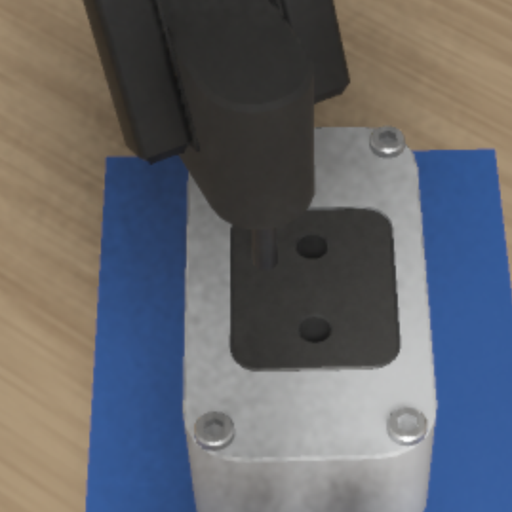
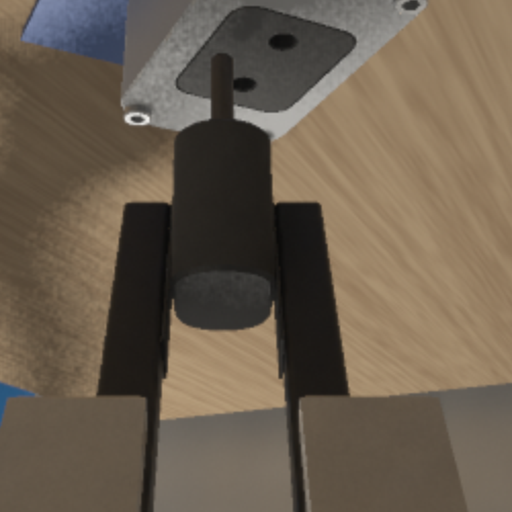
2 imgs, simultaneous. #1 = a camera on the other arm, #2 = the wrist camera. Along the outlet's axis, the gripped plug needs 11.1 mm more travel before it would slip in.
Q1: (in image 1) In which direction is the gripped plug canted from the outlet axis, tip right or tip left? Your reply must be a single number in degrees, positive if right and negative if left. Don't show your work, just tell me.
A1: 0
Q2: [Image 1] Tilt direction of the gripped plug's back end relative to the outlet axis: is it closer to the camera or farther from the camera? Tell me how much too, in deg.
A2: 0°
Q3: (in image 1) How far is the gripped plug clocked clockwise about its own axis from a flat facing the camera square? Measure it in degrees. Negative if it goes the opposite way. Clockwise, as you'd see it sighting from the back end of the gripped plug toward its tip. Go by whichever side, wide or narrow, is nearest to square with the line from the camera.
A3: -23
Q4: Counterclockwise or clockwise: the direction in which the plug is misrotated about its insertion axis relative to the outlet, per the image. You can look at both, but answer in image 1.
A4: counterclockwise
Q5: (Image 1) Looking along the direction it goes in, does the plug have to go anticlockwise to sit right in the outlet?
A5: No
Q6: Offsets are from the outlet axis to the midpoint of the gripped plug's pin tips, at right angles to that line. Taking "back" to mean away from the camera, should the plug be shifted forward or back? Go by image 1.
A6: forward
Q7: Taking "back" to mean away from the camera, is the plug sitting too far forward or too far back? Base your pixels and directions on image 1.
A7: too far back
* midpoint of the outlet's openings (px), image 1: [313, 286]
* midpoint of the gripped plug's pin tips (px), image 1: [241, 225]
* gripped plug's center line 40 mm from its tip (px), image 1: [230, 57]
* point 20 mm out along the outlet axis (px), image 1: [312, 213]
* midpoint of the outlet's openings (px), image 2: [262, 64]
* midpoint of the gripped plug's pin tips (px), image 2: [222, 83]
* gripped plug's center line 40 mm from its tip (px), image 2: [222, 271]
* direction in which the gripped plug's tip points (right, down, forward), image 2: [0.00, -0.85, 0.52]
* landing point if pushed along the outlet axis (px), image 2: [222, 38]
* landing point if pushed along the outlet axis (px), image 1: [244, 264]
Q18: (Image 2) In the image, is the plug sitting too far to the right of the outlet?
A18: No
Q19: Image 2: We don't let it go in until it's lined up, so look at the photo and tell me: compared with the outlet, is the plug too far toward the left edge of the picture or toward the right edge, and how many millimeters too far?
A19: Toward the left edge, 8.6 mm
